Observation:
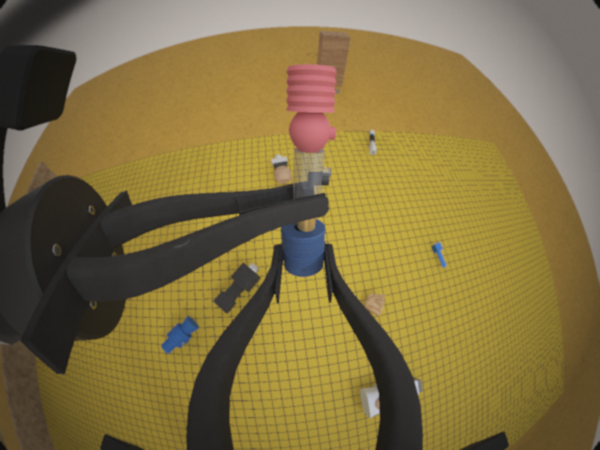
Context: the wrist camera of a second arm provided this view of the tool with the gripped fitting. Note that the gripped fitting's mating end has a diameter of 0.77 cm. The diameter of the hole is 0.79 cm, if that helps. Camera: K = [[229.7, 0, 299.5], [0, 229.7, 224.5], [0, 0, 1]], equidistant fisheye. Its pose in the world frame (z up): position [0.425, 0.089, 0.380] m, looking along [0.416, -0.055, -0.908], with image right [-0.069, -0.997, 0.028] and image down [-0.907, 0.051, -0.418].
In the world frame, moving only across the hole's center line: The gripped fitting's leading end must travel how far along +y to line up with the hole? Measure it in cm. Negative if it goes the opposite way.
0.10
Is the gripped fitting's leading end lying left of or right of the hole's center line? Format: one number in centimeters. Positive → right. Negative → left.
0.14
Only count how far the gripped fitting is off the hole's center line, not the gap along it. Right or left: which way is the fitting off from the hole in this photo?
It's off to the right.
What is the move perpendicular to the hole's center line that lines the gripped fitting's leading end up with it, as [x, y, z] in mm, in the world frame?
[3.8, 1.0, -2.7]
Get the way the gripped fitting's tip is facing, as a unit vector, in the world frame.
[-0.54, 0.03, -0.84]
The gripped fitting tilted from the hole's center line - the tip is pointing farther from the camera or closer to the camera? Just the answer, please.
Farther
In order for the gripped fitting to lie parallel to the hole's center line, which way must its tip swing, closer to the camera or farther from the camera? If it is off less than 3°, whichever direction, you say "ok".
ok
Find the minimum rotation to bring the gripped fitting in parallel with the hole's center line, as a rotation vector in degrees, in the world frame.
[-2, 3, 1]
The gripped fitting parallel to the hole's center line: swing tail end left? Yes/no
Yes
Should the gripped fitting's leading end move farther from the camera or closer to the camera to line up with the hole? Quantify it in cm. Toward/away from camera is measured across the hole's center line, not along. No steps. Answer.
Farther, 0.45 cm
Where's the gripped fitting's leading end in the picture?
(306, 227)
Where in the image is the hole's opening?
(303, 226)
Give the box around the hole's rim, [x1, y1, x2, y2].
[294, 222, 311, 231]
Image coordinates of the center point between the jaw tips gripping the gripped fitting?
(319, 196)
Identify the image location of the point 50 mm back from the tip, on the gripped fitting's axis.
(310, 108)
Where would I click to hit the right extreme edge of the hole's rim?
(311, 226)
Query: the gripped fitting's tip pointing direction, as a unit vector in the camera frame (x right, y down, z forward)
[-0.02, 0.84, 0.54]
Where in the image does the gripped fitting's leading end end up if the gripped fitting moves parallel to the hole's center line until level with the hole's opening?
(306, 231)
